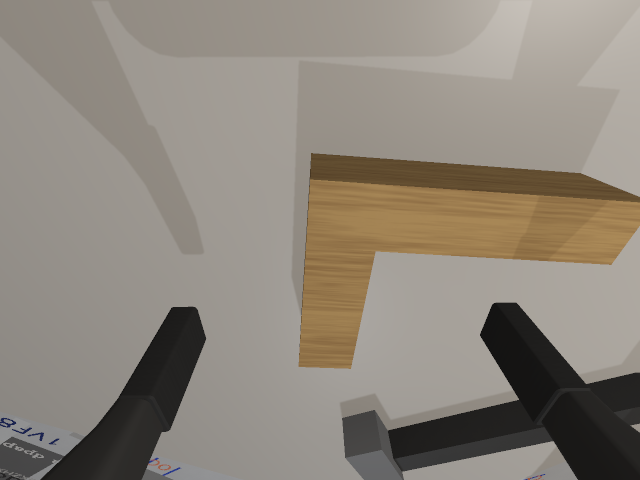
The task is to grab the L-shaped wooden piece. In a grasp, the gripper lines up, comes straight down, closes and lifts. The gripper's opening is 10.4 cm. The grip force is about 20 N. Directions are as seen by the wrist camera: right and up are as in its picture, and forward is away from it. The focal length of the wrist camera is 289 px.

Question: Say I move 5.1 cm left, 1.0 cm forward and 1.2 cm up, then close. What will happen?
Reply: A finger hits the L-shaped wooden piece on the way in.

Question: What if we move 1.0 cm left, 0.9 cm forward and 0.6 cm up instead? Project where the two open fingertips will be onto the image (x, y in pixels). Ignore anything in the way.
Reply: [187, 301] and [448, 297]

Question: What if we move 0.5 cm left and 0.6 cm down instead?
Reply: [188, 339] and [470, 335]
